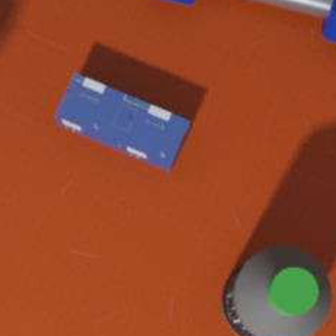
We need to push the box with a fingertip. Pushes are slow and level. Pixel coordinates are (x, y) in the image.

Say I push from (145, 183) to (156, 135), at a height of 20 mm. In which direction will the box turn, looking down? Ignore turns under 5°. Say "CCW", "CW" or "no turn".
CCW
